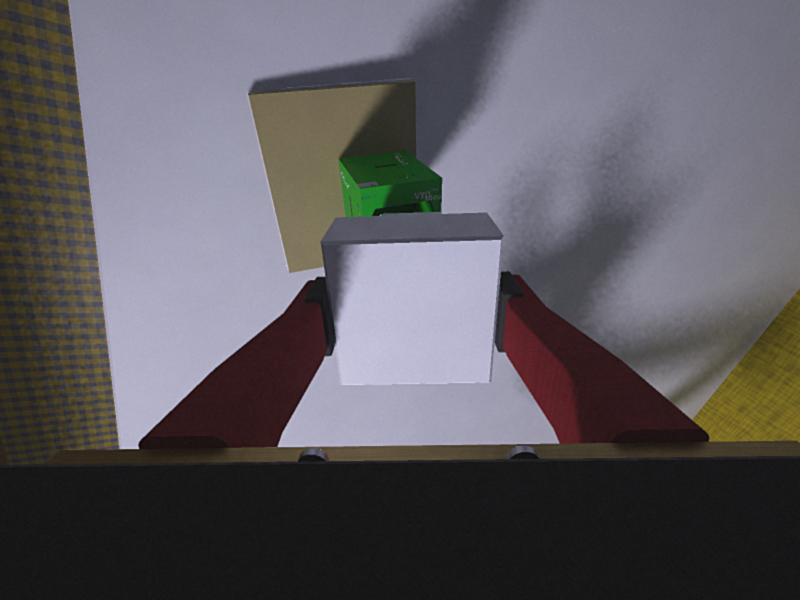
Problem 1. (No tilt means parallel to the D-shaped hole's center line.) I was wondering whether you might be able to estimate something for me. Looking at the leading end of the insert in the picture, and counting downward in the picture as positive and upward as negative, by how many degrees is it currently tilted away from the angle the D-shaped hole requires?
+7.1°
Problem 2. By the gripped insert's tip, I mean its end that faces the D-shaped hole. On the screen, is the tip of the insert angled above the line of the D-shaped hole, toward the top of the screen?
No
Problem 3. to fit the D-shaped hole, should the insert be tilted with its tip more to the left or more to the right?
left
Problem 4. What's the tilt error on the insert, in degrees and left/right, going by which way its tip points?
18.4° right
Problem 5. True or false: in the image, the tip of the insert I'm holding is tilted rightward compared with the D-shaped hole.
True
